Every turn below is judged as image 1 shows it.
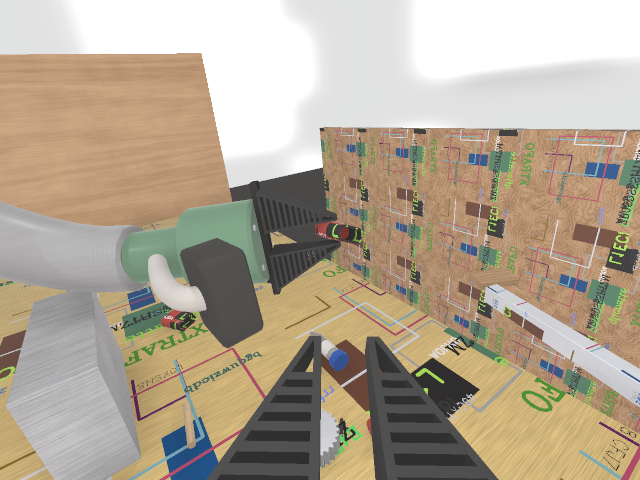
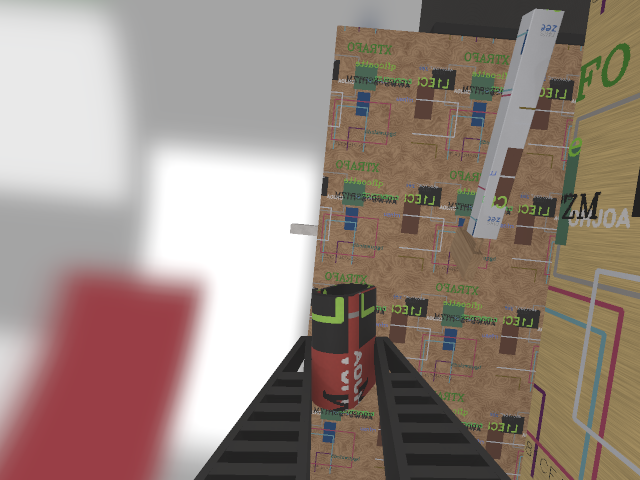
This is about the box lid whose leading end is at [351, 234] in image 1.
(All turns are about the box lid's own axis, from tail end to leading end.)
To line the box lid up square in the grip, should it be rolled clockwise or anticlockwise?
anticlockwise
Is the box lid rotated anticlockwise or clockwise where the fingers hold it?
clockwise
